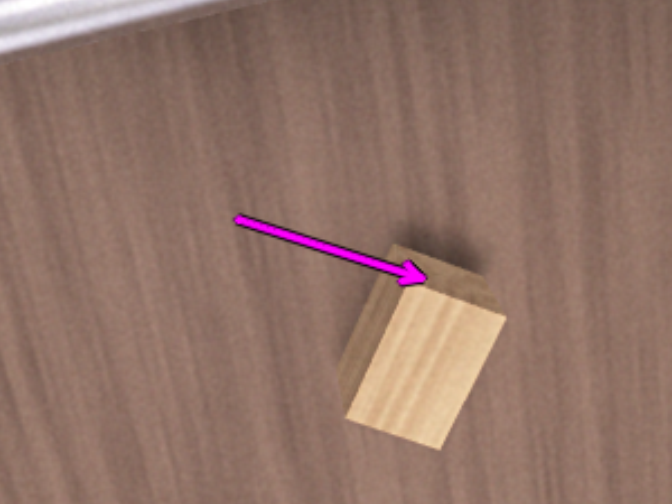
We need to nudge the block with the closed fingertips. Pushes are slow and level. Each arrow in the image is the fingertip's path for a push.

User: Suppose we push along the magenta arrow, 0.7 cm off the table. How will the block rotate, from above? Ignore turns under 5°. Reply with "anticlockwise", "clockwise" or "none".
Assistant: clockwise
